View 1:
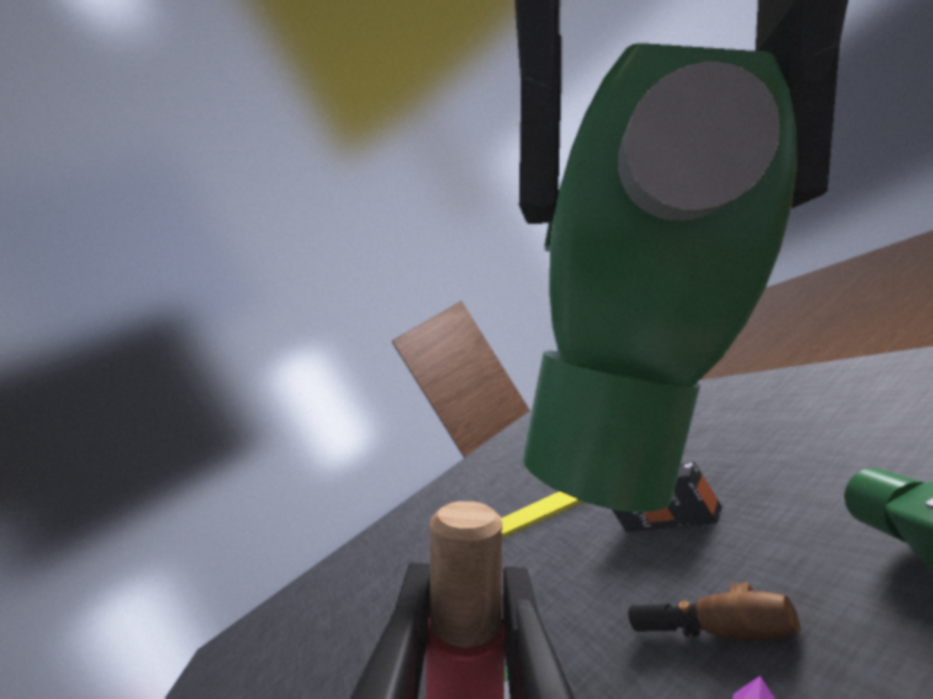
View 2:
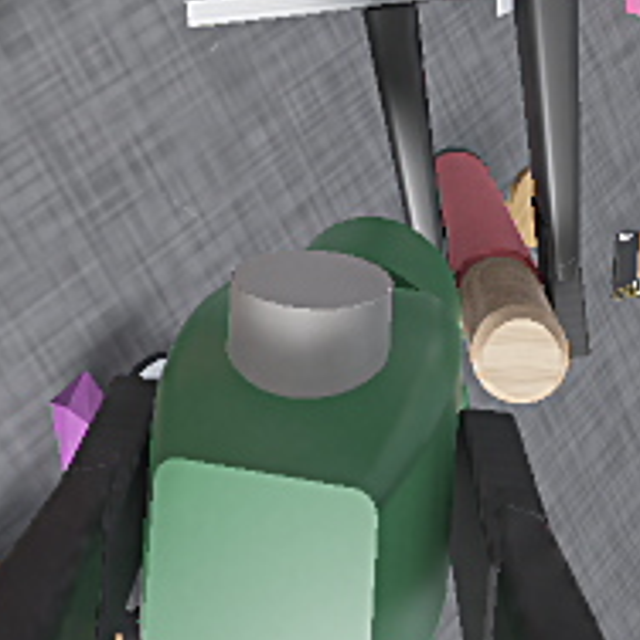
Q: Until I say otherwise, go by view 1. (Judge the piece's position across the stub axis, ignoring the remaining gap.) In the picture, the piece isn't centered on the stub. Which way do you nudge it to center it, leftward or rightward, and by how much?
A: Leftward, 28.1 mm
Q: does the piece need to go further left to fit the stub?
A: yes
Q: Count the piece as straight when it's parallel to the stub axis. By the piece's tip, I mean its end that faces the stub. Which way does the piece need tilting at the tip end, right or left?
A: Right
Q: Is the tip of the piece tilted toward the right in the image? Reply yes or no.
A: no
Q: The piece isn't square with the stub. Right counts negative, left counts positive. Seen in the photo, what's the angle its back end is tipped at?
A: -10°
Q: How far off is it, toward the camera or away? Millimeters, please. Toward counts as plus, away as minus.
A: +17.4 mm
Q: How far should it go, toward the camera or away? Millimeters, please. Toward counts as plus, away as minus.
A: -17.4 mm
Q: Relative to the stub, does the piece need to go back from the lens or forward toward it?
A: Back from the lens, 17.4 mm.
